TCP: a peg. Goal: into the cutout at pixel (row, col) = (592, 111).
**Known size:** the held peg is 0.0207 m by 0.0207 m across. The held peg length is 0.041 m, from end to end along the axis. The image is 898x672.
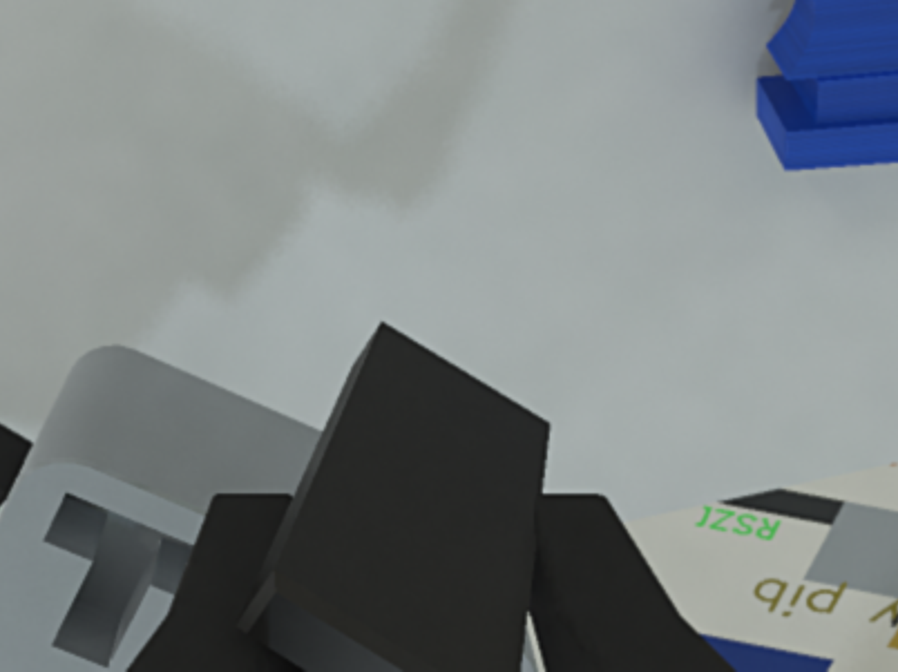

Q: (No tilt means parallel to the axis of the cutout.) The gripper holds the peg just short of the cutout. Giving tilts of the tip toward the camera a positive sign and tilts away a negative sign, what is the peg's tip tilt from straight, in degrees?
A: +7°

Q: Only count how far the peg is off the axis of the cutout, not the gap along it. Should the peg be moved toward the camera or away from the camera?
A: away from the camera
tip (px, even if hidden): [419, 434]
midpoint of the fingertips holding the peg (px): [409, 540]
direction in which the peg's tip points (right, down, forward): [0.25, -0.33, 0.91]
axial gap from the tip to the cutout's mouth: 13.7 mm
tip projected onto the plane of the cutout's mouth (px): [411, 378]
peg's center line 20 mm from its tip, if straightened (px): [436, 542]
